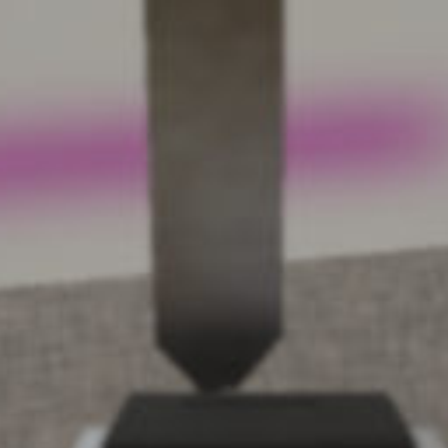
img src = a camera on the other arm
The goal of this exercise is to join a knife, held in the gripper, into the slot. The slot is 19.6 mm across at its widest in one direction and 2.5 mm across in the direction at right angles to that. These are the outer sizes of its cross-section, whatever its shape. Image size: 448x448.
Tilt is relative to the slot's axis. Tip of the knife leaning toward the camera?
No
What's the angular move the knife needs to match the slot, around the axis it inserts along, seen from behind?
9.6 degrees clockwise
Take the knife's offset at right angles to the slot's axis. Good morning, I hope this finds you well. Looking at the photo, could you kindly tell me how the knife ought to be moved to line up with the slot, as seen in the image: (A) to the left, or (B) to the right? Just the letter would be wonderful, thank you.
B
